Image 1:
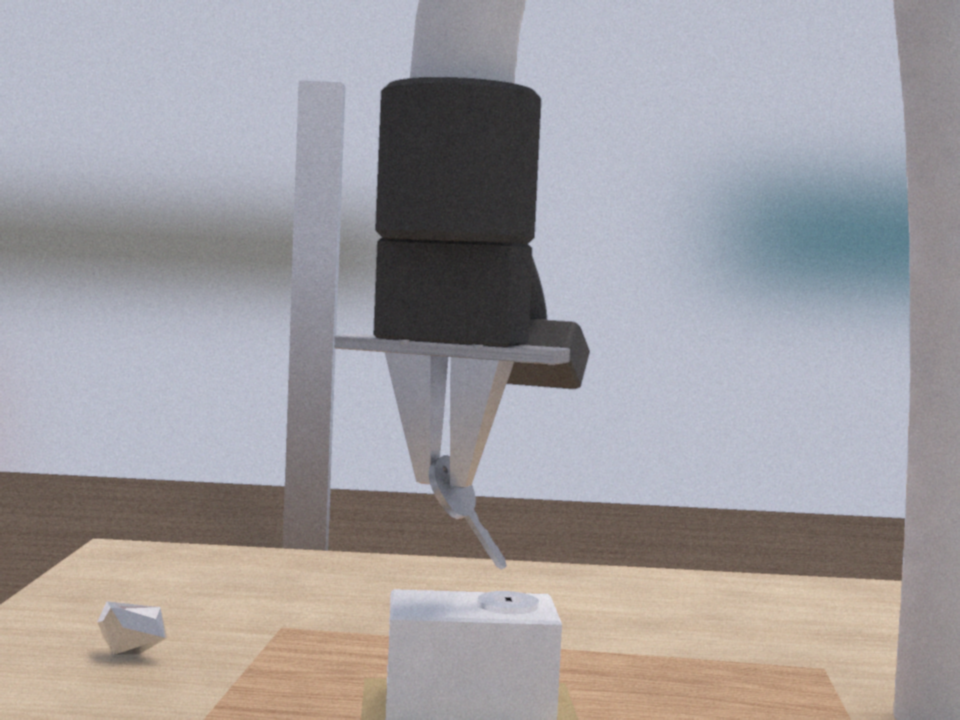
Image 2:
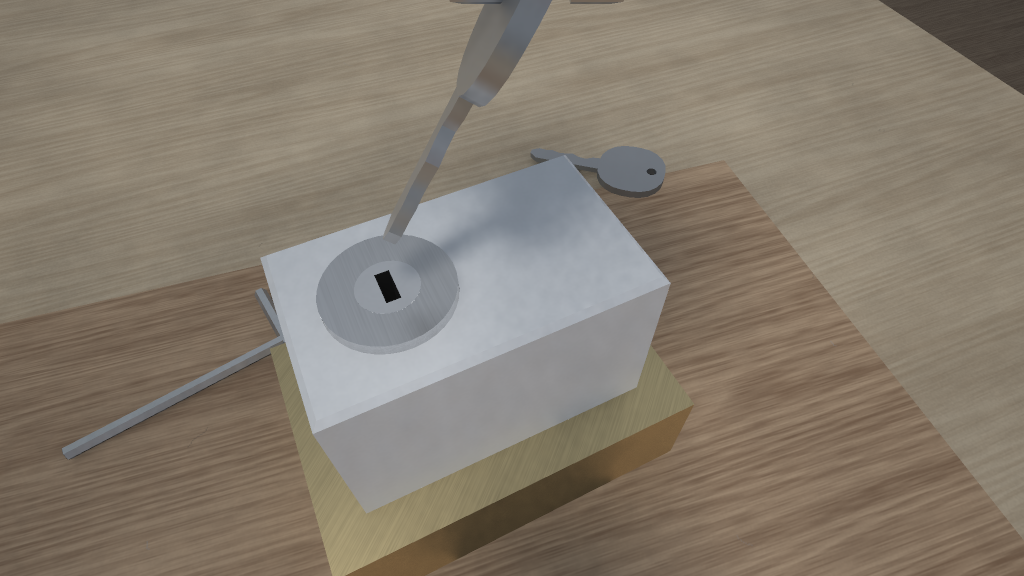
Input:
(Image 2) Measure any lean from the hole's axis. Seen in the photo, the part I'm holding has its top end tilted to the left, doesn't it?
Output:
No
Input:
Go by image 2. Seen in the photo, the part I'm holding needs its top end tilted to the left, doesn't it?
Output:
Yes
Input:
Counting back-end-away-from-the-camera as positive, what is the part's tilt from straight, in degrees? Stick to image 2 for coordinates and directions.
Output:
6 degrees
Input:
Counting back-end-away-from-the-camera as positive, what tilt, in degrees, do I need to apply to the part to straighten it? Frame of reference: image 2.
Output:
-6 degrees
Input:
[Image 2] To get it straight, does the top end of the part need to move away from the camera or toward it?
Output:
Toward
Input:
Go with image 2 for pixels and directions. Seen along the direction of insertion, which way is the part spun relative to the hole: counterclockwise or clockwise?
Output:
It's spun clockwise.
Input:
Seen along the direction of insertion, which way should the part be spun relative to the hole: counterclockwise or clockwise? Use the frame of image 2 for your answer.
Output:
It should be spun counterclockwise.
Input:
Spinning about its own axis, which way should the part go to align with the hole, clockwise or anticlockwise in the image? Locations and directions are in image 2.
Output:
It should go anticlockwise.
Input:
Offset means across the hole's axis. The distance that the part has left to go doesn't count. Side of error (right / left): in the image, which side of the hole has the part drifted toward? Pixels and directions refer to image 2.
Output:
Right
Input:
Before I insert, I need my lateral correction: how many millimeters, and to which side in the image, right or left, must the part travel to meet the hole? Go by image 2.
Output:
3 mm, left
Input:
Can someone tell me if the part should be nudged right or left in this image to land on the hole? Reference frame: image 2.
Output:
It should be nudged left.
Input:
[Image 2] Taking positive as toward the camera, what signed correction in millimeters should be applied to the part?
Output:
-1 mm
